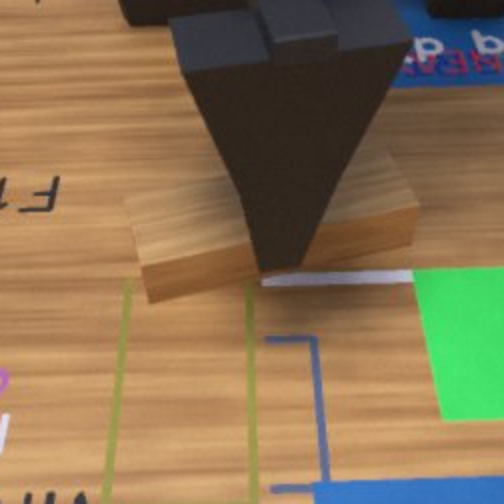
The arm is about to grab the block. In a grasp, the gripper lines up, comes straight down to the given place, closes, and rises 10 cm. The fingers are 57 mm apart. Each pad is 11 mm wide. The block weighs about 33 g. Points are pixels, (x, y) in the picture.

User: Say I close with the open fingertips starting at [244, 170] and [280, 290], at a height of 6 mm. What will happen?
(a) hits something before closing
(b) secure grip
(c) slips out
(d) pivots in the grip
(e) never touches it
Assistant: b
